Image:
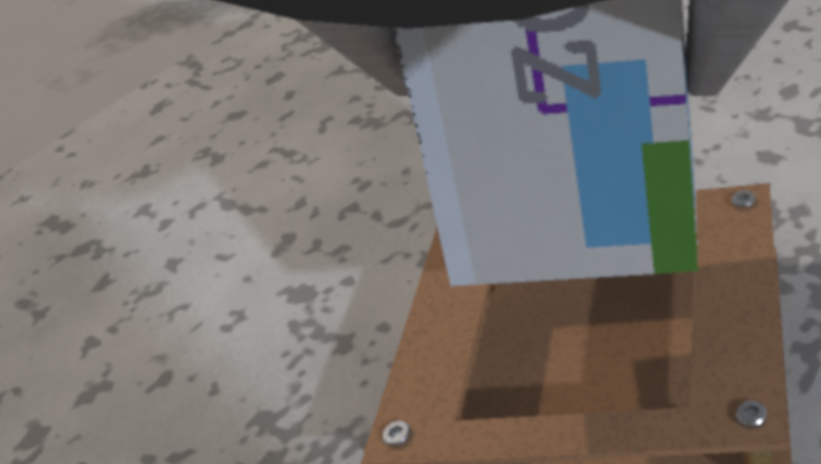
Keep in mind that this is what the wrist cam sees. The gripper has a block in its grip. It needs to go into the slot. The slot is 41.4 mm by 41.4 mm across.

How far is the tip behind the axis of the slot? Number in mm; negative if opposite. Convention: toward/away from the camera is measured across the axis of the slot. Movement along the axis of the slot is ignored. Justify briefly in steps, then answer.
Tip at (584, 220), slot at (582, 322)
Gap along the axis ≈ 25.7 mm
Pushed straight in, it lands at (614, 322)
Its miss has a component of 9.4 px toward the viewer
Scale that way ≈ 3.93 px/mm
Offset = 9.4 / 3.93 = 2.4 mm
Answer: -2.4
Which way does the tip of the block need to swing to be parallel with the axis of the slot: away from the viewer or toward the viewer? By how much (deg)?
13° away
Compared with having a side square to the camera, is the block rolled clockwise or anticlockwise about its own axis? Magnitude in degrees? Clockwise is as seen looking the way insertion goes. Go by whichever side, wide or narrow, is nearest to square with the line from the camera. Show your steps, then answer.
Across its tip, its midline runs from (475, 227) to (696, 213)
Square to the camera, that would run from (473, 235) to (694, 206)
So it's rolled about 9° clockwise
Answer: 9° clockwise
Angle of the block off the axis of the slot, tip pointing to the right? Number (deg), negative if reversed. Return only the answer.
-8
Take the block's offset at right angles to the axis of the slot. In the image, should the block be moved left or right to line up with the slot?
Left
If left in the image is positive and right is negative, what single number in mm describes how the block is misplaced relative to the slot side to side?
-5.6 mm
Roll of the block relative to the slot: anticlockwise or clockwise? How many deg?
3° anticlockwise
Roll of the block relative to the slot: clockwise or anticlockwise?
Anticlockwise
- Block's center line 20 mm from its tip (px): (569, 107)
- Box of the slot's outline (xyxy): [454, 236, 693, 421]
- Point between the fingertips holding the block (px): (557, 72)
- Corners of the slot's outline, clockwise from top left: (495, 253), (693, 236), (690, 407), (454, 421)
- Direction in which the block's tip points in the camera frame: [0.09, 0.88, 0.47]
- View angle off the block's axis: 63°
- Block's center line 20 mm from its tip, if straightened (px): (557, 124)
